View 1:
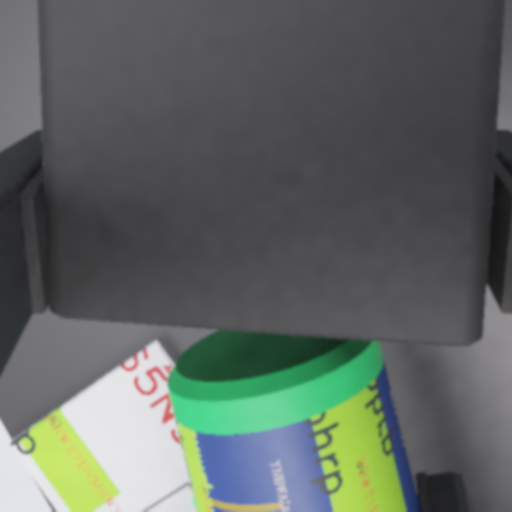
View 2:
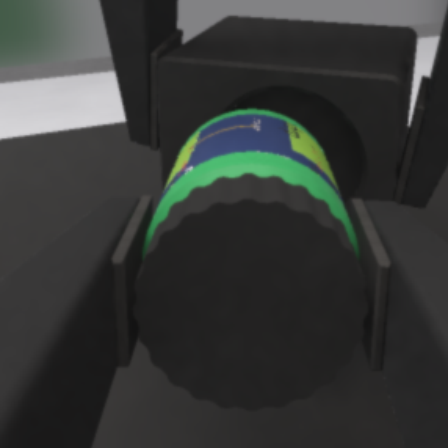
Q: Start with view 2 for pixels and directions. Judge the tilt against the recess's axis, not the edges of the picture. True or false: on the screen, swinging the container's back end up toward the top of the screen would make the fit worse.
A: True
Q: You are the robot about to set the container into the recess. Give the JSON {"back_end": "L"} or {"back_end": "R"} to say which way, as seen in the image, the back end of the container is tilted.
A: {"back_end": "R"}
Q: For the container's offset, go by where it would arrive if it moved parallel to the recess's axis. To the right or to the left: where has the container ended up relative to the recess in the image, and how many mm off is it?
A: To the left, 5 mm
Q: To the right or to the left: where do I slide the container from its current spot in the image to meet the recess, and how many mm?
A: To the right, 5 mm
